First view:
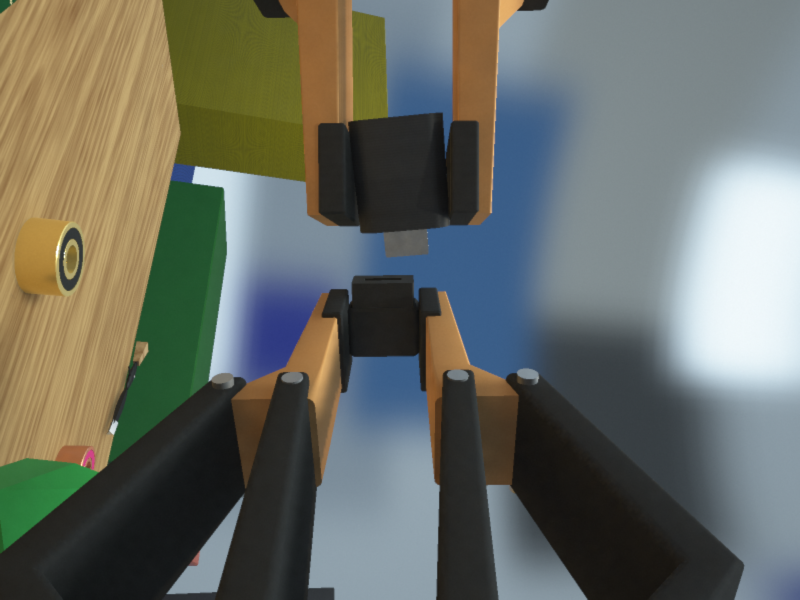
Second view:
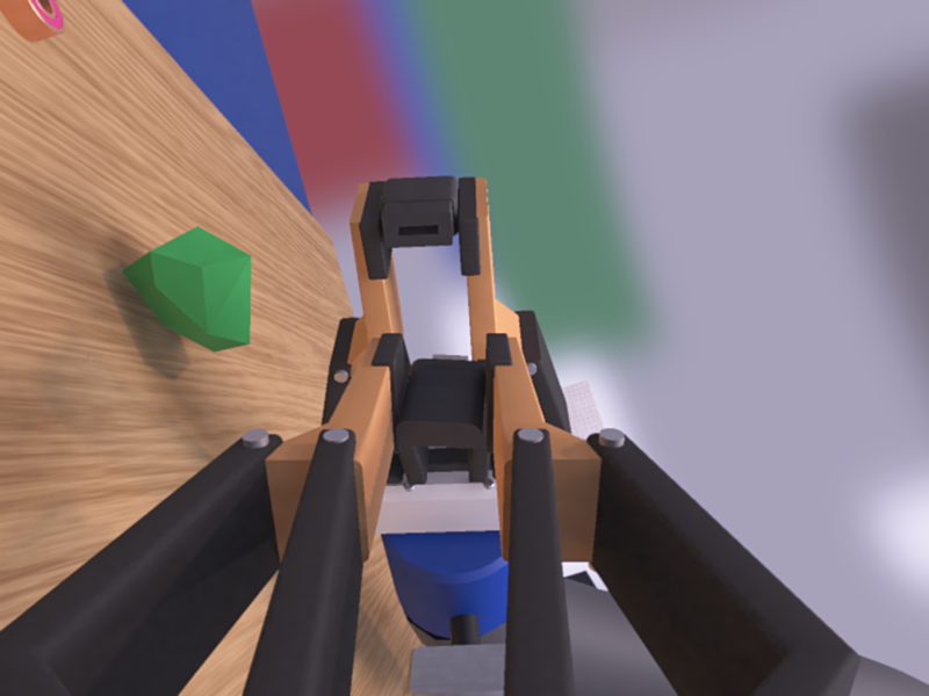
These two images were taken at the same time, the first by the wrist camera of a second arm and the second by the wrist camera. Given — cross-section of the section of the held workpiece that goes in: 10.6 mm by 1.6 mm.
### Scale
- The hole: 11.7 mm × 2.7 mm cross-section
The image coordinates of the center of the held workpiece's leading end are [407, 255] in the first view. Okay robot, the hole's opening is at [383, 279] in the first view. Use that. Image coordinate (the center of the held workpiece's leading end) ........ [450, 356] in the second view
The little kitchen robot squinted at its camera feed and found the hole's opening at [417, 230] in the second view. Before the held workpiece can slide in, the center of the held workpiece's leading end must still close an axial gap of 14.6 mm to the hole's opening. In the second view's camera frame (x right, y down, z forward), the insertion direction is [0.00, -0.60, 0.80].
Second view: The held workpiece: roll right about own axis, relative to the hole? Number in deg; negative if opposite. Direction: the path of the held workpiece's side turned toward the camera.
2
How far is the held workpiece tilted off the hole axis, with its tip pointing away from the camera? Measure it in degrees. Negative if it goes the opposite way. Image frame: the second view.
-1
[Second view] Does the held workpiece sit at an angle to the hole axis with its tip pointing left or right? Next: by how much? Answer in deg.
4 degrees right
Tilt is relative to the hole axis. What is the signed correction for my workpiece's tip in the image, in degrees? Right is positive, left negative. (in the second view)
-4°
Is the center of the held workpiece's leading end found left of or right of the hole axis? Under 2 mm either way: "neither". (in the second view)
right
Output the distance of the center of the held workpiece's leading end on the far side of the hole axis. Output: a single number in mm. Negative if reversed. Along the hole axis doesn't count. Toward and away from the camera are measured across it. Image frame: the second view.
33
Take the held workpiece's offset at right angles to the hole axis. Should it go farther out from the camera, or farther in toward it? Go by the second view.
Farther in toward the camera, 33 mm.
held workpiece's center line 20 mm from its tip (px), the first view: [400, 172]
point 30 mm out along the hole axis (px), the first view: [380, 182]
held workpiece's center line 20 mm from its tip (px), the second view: [443, 402]
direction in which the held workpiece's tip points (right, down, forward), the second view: [0.08, -0.60, 0.80]
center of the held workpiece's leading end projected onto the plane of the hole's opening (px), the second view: [451, 328]
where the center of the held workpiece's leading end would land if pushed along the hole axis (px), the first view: [408, 311]
